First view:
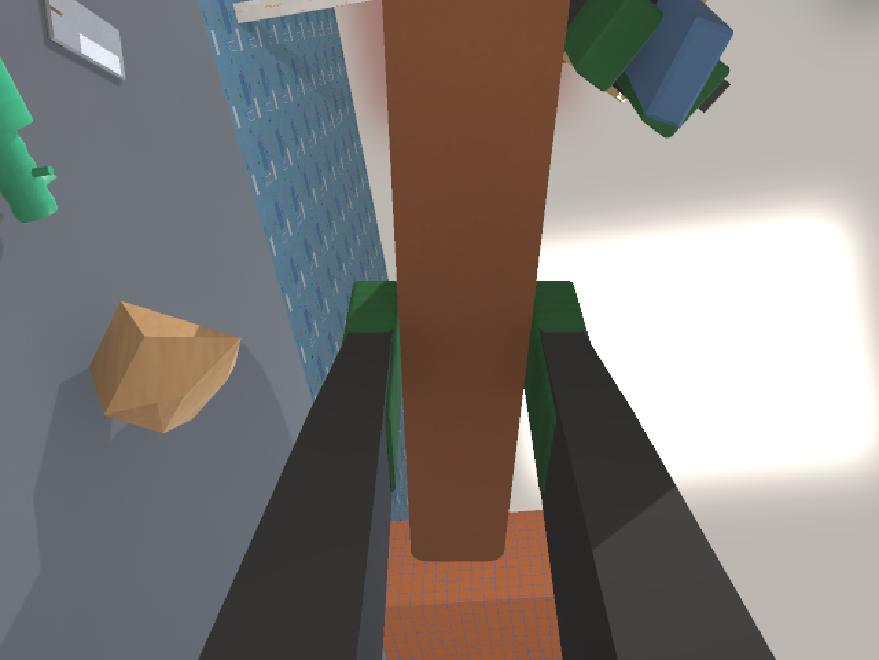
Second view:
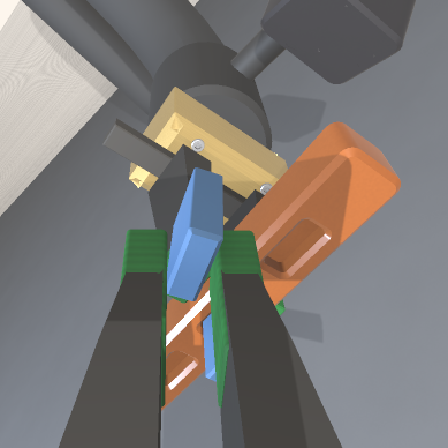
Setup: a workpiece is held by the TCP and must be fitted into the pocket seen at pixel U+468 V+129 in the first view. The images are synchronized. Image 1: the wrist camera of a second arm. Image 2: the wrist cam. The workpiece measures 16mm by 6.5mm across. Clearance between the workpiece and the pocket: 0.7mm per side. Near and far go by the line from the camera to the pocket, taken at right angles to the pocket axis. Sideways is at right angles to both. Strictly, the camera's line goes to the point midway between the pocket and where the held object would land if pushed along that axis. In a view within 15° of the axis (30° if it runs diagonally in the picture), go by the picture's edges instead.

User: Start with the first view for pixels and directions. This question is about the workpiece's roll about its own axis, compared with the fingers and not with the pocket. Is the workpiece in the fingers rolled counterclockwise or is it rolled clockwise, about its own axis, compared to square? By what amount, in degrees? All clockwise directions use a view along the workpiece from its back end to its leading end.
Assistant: 16° clockwise
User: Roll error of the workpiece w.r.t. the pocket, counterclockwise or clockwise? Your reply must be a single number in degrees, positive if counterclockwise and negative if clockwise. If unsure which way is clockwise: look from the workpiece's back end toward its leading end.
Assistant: 17
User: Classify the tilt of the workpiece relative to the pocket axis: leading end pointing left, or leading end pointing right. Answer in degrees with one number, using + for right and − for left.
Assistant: -4
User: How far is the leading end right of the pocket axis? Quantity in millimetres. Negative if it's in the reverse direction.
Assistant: 31.5
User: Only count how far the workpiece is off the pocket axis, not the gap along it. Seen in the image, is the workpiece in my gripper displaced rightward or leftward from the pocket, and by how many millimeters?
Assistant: Rightward, 31.5 mm
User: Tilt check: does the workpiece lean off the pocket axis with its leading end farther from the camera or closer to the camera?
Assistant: closer
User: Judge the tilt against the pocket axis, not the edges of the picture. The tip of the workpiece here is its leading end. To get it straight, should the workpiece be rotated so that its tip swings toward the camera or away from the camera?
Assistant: Away from the camera
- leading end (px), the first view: [689, 76]
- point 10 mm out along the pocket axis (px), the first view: [465, 105]
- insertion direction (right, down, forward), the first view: [0.00, 0.63, -0.77]
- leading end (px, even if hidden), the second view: [197, 201]
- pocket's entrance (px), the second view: [294, 250]
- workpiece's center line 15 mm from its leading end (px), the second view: [194, 237]
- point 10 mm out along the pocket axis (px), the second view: [301, 273]
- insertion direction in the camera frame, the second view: [-0.01, -0.64, 0.77]
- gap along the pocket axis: 12.2 mm
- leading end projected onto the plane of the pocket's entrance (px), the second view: [195, 174]
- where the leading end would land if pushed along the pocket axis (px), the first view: [715, 104]
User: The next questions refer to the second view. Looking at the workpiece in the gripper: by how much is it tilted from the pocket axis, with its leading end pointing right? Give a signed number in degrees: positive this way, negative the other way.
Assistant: 3
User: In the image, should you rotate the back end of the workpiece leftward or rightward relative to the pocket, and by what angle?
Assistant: Rightward, 3°
